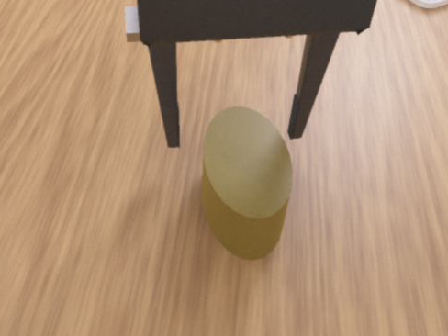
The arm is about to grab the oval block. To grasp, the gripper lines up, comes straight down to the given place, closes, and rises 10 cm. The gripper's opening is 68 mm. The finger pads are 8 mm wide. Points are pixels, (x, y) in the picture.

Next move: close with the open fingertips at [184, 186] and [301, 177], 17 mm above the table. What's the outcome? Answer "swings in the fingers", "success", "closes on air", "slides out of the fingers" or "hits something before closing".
success
